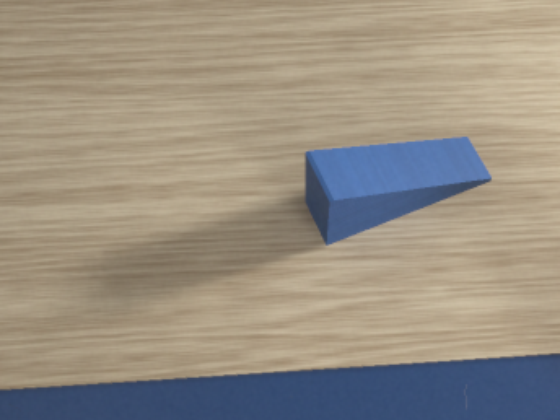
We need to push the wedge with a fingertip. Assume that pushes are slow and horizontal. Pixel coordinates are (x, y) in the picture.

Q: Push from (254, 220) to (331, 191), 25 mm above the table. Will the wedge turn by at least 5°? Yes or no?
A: No
